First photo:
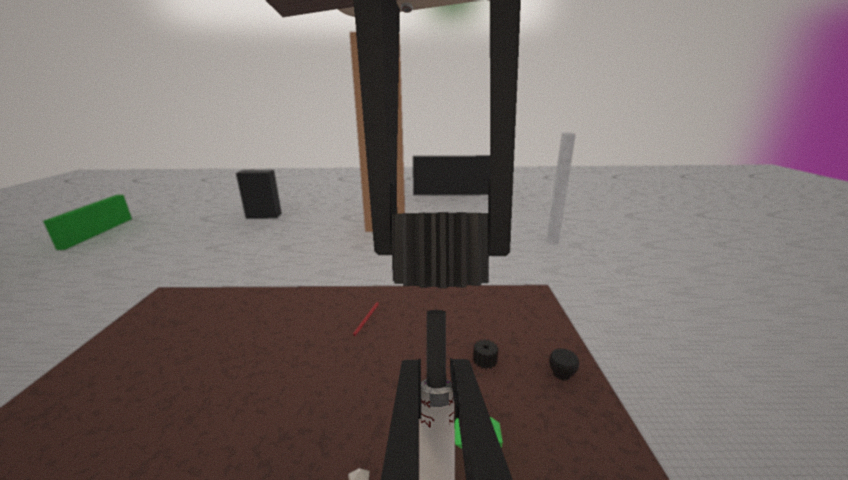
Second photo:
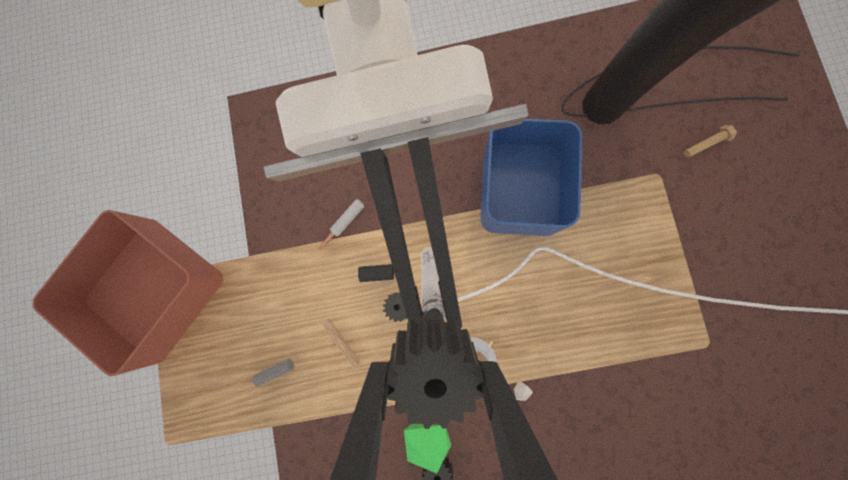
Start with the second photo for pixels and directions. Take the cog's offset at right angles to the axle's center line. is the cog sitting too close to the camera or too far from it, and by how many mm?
too close to the camera, 2.3 mm
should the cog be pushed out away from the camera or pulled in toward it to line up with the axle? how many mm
pushed out away from the camera, 2.3 mm
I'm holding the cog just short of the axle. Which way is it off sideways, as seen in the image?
Left.
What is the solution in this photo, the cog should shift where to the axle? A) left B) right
B
